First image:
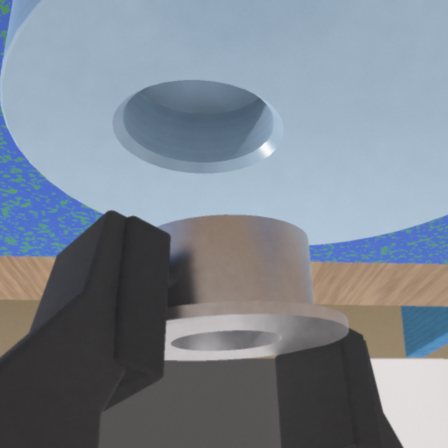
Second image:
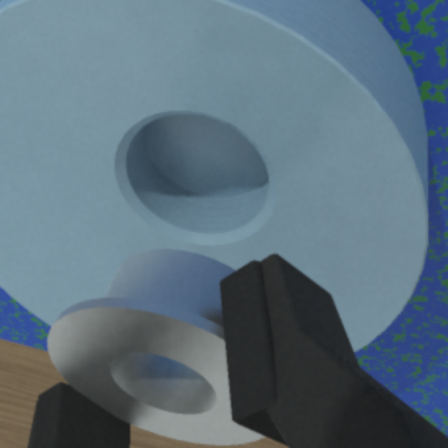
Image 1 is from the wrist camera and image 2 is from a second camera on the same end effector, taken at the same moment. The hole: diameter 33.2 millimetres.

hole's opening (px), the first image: [199, 132]
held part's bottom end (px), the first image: [222, 246]
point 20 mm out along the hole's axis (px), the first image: [197, 215]
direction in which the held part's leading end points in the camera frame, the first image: [-0.06, -0.95, 0.31]
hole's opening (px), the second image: [194, 184]
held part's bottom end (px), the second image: [191, 307]
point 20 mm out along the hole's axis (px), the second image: [170, 246]
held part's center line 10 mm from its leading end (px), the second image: [176, 348]
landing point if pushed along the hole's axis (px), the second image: [222, 209]
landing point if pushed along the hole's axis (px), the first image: [223, 114]
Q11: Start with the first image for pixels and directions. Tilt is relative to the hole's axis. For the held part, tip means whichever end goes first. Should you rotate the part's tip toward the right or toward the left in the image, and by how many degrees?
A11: Toward the right, 3°
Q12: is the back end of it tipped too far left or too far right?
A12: right
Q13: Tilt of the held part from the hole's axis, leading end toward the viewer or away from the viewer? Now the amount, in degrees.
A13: 3° toward
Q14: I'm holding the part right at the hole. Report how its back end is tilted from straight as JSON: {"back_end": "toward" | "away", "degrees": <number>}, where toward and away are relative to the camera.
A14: {"back_end": "away", "degrees": 3}
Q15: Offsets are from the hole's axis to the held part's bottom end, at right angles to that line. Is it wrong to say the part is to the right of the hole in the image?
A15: No
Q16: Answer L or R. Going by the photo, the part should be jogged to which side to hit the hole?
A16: L
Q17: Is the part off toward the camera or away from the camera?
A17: toward the camera
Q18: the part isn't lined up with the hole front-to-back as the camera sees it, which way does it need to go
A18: back, away from the camera
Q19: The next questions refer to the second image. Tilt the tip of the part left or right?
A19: Left
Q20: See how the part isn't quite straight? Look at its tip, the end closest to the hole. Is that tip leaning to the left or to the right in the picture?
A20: Right
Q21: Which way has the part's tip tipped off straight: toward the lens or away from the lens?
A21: Toward the lens, by 3°.
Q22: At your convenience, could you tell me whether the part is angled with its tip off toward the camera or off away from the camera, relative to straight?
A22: Toward
